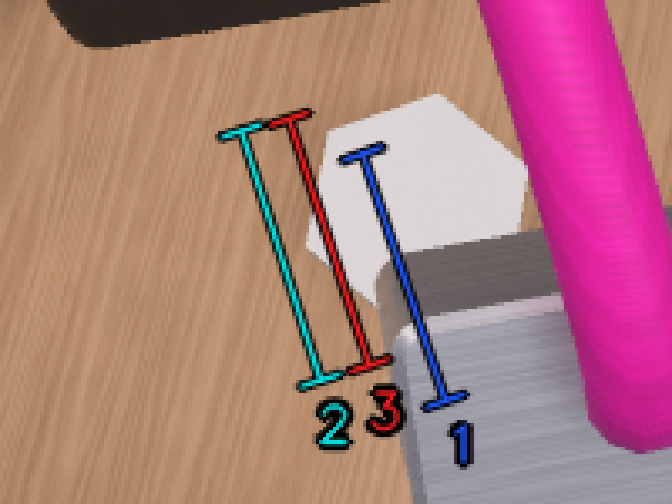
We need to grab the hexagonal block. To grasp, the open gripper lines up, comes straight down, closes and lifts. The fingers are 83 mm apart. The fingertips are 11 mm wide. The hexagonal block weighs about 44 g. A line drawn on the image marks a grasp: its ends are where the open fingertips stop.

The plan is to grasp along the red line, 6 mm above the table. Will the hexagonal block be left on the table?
Yes.
